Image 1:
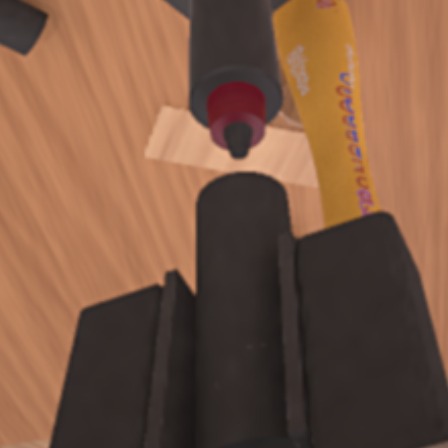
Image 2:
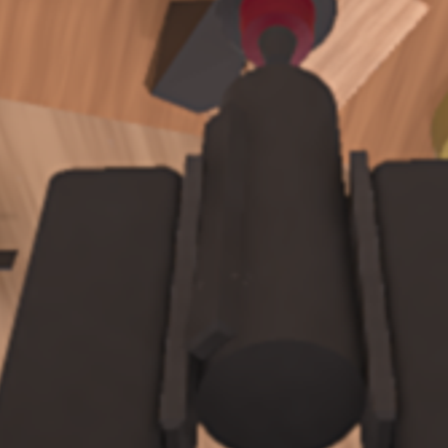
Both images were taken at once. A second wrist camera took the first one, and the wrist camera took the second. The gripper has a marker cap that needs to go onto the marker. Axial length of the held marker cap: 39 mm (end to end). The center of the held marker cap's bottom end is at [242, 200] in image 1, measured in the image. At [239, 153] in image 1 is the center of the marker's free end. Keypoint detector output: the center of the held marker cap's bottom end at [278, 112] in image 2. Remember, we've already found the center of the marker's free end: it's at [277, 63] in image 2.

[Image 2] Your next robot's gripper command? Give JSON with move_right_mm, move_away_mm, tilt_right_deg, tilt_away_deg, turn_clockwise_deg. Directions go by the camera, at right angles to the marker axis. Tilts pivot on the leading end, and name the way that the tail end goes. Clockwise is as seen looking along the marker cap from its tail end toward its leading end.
{"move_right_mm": 0.0, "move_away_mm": 0.0, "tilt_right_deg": 0, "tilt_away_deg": 0, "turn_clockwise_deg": 0}

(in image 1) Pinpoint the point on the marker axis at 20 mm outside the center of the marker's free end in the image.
[245, 254]

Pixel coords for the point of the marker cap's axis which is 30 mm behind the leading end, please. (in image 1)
[254, 391]

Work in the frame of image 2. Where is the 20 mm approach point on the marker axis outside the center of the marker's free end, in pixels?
[278, 168]

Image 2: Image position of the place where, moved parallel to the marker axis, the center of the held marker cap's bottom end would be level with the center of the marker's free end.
[277, 63]

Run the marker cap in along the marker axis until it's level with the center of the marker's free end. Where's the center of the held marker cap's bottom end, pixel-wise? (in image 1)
[239, 153]
